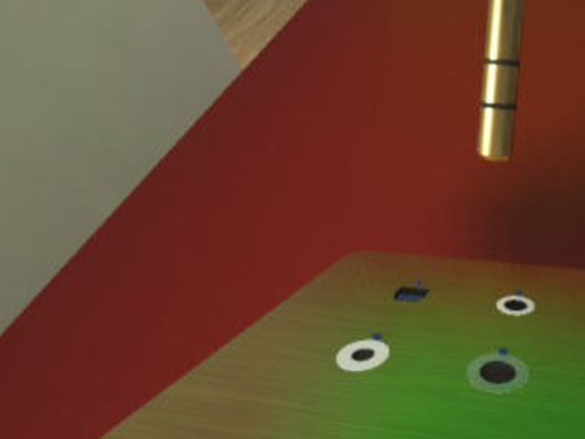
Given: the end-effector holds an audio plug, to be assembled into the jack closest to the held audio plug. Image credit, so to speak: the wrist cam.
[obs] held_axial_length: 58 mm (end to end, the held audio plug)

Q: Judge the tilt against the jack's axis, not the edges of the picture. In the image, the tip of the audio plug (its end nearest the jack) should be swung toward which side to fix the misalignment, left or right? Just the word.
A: right
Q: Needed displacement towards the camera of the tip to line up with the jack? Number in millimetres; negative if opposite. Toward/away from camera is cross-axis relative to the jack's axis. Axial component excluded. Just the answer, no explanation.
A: -4.1
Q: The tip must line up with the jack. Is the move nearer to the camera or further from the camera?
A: further
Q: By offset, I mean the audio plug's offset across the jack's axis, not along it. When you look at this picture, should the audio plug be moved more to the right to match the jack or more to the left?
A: right
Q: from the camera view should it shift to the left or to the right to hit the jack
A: to the right
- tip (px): (494, 158)
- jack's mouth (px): (497, 371)
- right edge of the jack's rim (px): (516, 372)
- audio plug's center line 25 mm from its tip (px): (505, 17)
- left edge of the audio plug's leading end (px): (482, 157)
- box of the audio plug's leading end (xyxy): [482, 156, 506, 160]
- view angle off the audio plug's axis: 80 degrees
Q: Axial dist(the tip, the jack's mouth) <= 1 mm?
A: no
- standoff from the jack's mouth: 41.8 mm
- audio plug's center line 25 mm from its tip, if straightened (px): (497, 17)
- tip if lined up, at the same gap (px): (503, 155)
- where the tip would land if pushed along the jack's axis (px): (488, 386)
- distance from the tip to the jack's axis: 4.4 mm
